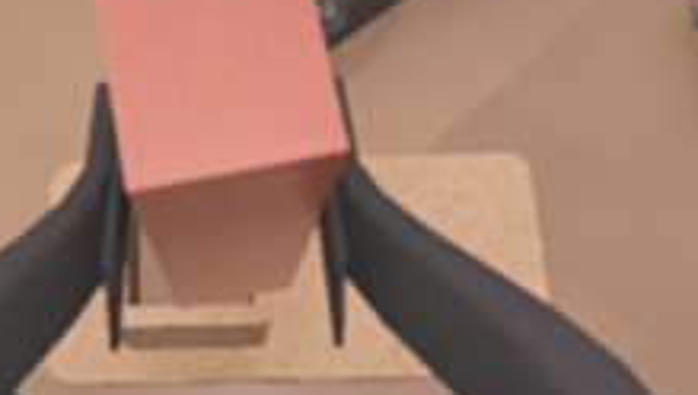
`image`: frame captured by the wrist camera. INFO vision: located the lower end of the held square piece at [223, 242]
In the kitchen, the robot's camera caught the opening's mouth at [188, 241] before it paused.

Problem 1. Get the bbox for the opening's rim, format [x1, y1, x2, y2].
[127, 180, 251, 305]
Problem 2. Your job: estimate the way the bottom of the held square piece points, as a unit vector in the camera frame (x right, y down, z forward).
[0.04, 0.36, 0.93]
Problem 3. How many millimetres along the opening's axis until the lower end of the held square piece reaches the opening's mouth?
Hard to tell when looking along the axis: about 0 to 12 mm. A side view would help.
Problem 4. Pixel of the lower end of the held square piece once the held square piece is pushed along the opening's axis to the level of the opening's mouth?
[224, 250]
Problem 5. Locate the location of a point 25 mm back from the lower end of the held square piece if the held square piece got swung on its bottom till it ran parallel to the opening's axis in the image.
[223, 208]
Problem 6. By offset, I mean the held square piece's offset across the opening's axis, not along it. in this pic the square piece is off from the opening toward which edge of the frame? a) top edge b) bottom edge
b
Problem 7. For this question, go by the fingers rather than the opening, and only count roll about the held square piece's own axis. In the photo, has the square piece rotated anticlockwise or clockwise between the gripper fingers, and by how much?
It has rotated 9° anticlockwise between the fingers.
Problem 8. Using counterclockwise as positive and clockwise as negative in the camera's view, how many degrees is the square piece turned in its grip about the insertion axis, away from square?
+9°
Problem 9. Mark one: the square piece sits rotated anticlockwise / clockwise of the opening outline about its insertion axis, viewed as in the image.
anticlockwise
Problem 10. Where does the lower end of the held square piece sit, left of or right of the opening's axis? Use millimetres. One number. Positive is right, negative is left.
6.3
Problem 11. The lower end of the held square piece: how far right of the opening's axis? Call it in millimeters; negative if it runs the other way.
6.3
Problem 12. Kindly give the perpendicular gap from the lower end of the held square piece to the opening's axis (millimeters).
6.5
